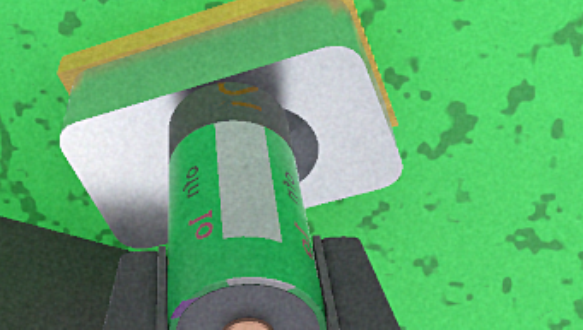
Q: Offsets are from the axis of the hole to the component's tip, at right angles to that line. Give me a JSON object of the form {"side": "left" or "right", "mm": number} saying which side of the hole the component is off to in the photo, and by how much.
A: {"side": "left", "mm": 7}
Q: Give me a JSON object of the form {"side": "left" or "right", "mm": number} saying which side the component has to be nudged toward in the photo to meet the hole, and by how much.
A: {"side": "right", "mm": 7}
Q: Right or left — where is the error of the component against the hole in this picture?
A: Left
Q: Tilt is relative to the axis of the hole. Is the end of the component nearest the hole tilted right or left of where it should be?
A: left
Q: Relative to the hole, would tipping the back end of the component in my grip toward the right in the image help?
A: No
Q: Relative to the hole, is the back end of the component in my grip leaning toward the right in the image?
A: Yes
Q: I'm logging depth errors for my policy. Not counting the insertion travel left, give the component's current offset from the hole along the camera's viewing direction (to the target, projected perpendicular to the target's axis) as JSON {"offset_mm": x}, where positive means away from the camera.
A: {"offset_mm": -10}
